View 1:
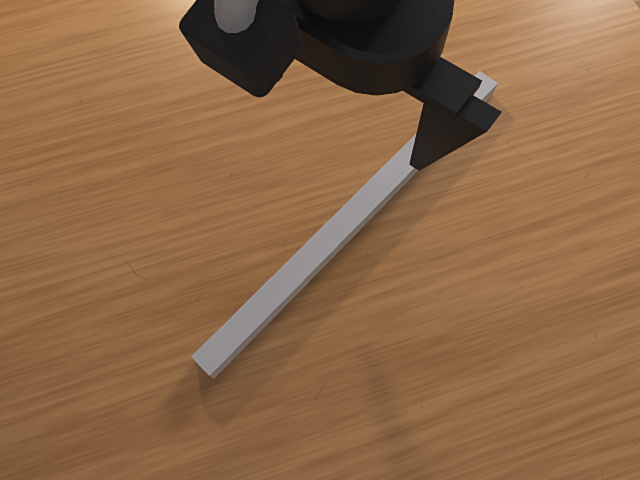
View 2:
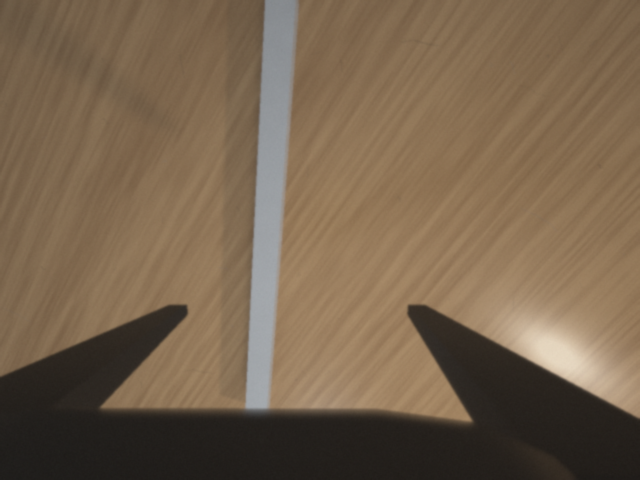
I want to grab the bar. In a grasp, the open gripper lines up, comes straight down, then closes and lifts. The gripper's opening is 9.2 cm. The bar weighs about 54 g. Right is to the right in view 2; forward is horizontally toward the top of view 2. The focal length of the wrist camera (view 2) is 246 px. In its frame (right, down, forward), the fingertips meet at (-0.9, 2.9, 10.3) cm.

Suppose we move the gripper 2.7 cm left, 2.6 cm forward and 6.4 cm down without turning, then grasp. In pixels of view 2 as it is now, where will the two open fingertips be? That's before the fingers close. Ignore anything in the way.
(193, 225) and (334, 224)

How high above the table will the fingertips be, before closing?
0.9 cm

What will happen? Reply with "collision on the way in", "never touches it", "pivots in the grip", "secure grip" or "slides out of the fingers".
secure grip
